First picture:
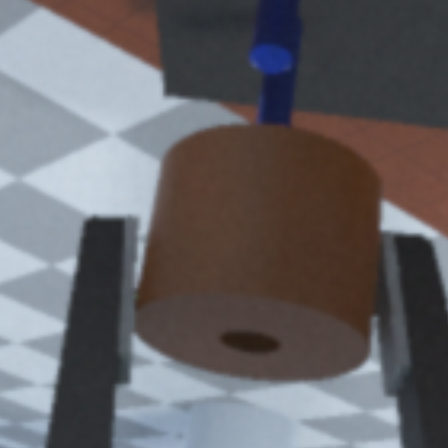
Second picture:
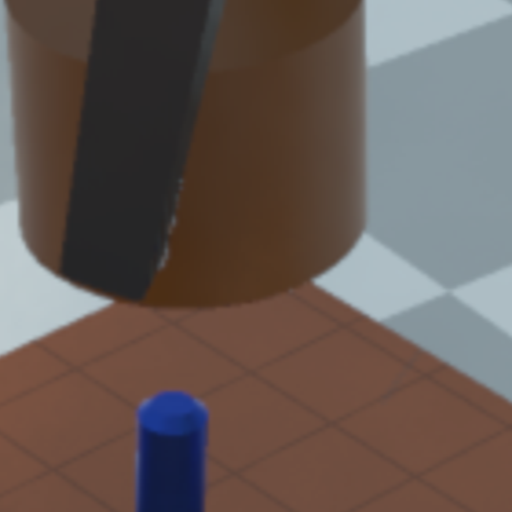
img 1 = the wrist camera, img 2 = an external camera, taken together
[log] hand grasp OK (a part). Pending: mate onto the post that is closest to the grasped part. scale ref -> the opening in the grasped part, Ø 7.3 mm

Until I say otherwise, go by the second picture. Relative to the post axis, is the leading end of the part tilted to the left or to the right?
right
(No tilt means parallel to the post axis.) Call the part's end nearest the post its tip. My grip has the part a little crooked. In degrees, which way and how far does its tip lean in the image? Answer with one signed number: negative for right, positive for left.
-3°
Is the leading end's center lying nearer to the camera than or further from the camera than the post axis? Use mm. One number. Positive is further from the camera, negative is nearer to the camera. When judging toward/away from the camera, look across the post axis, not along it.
-2.6
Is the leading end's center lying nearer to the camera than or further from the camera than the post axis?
nearer
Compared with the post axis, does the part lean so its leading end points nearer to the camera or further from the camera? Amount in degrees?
nearer, 1 degree
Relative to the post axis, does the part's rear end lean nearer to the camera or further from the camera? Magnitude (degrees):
further, 1 degree
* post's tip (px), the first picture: (270, 65)
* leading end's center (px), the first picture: (271, 183)
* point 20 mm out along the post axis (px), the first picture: (252, 186)
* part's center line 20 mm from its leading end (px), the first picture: (251, 331)
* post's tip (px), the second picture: (173, 403)
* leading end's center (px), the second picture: (193, 216)
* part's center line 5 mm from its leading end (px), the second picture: (191, 164)
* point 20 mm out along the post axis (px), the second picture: (179, 202)
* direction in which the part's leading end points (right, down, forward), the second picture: [-0.01, 0.85, 0.53]
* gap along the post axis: 20.2 mm
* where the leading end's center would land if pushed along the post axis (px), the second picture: (187, 421)
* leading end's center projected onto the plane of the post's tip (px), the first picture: (287, 59)
